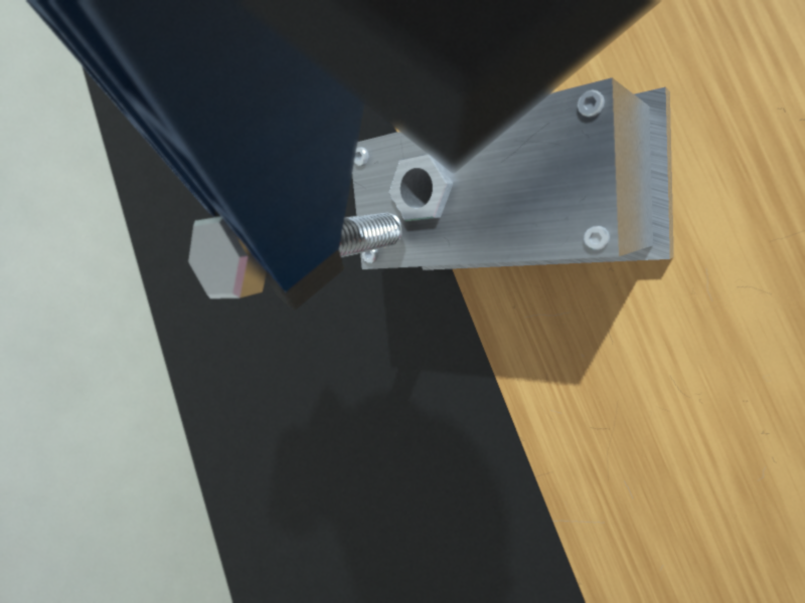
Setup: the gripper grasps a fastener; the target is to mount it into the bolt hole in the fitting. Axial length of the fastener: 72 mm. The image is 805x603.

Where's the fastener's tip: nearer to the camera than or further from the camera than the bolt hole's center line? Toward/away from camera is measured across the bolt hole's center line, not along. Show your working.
Leading end at (388, 229), bolt hole at (416, 188)
Gap along the axis ≈ 2.7 mm
Pushed straight in, it lands at (393, 229)
Its miss has a component of 23.1 px further from the camera
Scale that way ≈ 2.34 px/mm
Offset = 23.1 / 2.34 = 9.9 mm
Final answer: Further

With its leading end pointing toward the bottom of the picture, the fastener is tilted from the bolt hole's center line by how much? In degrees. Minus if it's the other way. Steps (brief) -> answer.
Leading end at (388, 229)
50 mm back along its center line: (283, 247)
If it were straight, that would be at (274, 236)
The difference has a component of 10.6 px toward the bottom of the picture
At about 3.74 px/mm, that's 10.6 / 3.74 = 2.8 mm
Its back end leans asin(2.8 / 50) = 3° that way, so its leading end points toward the top of the picture
Final answer: -3

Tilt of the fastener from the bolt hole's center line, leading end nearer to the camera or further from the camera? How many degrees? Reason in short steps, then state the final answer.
If it were straight, the fastener would be seen about 38° from end-on
It's seen about 35° from end-on
Its back end leans 38 - 35 = 3° nearer to the camera, so its leading end points further from the camera
Final answer: Further, 3 degrees

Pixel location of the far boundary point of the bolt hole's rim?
(400, 188)

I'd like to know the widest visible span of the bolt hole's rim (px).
41 px

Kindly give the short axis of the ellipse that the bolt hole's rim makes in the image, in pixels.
32 px

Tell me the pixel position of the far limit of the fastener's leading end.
(375, 229)

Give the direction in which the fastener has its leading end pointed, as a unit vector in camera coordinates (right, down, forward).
[0.54, -0.22, 0.82]

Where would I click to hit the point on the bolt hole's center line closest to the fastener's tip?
(411, 187)

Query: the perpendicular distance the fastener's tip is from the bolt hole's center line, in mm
17.0 mm
